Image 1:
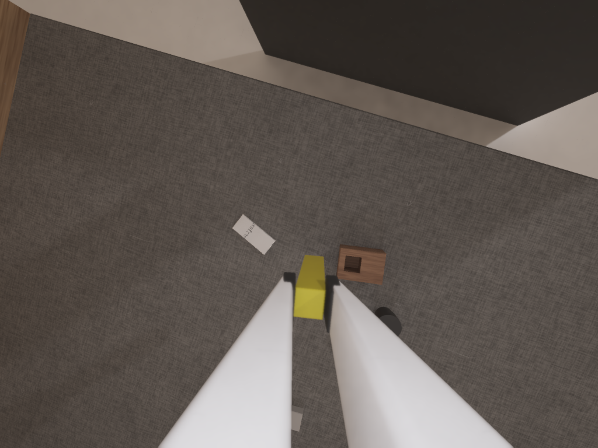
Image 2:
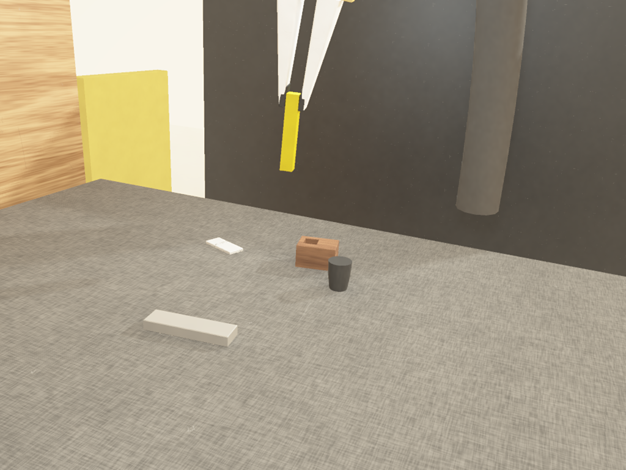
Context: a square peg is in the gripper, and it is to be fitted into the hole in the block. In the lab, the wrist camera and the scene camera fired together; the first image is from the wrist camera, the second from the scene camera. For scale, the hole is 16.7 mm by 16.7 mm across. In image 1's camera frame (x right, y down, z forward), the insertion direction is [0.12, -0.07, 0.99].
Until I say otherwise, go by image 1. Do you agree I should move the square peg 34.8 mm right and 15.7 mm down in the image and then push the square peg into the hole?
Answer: No. Swing the square peg's tail end 3° left, pivoting on its leading end. Then make that move, and slide it straight in.
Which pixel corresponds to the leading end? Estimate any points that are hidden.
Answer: [313, 264]
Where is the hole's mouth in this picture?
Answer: [352, 264]
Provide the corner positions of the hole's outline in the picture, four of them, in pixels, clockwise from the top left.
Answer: [345, 255], [361, 257], [359, 273], [343, 271]
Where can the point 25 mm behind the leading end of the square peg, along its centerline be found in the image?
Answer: [312, 272]
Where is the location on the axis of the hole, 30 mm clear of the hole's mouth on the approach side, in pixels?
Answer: [354, 270]
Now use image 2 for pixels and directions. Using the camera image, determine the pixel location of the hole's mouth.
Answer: [311, 241]
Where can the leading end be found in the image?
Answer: [286, 169]
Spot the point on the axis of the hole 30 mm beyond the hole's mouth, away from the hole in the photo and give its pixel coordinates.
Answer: [312, 217]
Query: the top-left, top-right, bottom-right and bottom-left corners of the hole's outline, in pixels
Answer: [305, 238], [319, 239], [316, 244], [303, 242]
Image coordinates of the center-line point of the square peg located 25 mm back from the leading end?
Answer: [288, 149]
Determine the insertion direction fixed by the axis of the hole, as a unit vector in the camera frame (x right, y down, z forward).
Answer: [-0.06, 0.93, 0.35]
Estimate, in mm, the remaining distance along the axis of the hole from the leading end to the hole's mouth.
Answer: 82.6 mm
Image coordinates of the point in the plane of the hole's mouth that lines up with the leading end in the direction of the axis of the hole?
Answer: [284, 234]
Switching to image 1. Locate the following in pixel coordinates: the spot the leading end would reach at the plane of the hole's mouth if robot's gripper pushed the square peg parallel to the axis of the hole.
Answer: [319, 248]
